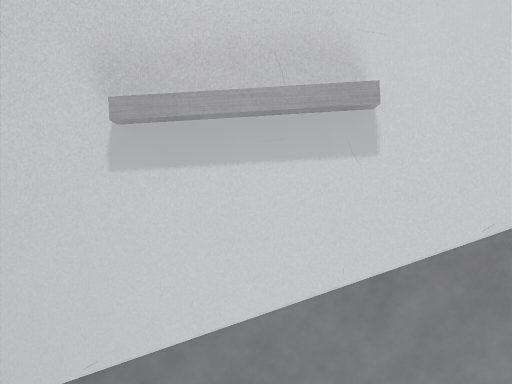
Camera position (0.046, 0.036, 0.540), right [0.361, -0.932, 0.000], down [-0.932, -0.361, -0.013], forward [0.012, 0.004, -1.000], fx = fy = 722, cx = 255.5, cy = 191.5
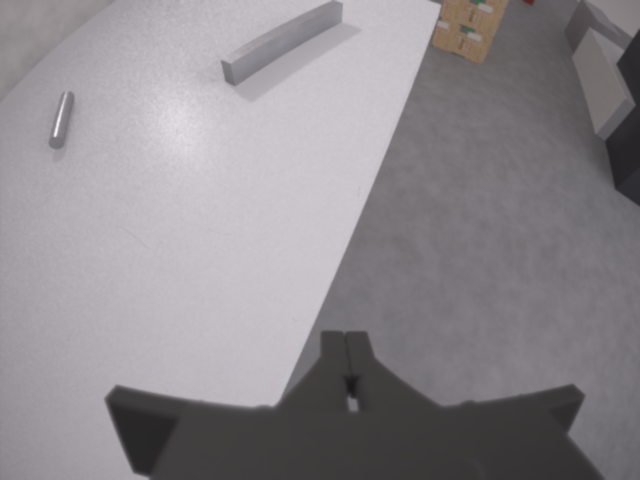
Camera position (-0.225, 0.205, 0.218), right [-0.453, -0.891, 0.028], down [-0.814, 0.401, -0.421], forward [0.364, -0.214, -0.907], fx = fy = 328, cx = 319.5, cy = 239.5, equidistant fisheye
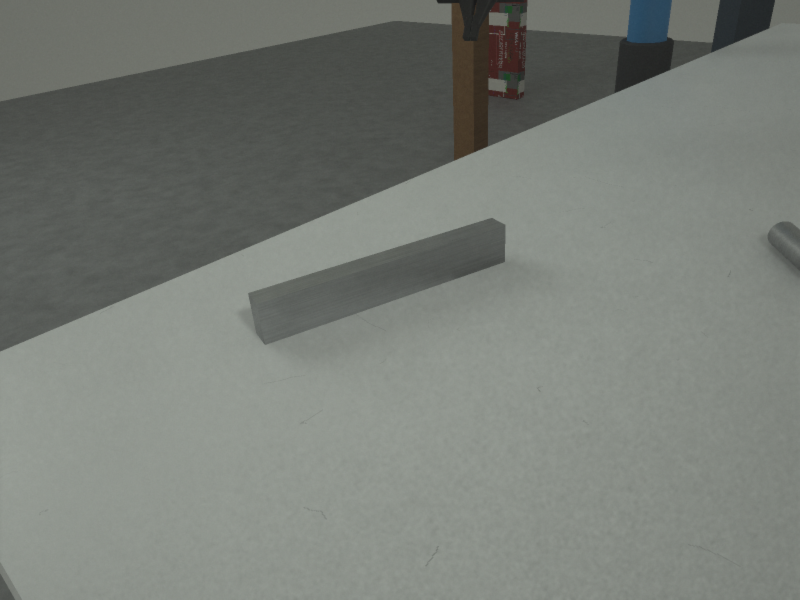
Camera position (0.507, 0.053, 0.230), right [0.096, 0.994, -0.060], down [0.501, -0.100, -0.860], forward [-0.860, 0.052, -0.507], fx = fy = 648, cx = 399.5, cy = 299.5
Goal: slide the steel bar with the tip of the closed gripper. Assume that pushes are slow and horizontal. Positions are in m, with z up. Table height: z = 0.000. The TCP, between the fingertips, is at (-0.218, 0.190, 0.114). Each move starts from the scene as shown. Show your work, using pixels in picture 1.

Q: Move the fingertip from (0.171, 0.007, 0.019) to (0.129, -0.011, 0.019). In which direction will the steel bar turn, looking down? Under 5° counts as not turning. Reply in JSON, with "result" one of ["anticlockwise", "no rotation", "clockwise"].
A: Center of mass: (244, 103)
Path: (356, 53) to (358, 116)
Looking along the push, its line passes 0.082 m left of the center of mass.
Pushing on the left turns it clockwise.
Answer: {"result": "clockwise"}

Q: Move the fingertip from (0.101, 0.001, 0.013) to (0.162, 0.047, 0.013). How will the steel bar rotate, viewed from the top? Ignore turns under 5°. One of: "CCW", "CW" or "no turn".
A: Center of mass: (244, 103)
Path: (327, 147) to (299, 47)
Looking along the push, its line passes 0.050 m right of the center of mass.
Pushing on the right turns it counterclockwise.
Answer: CCW
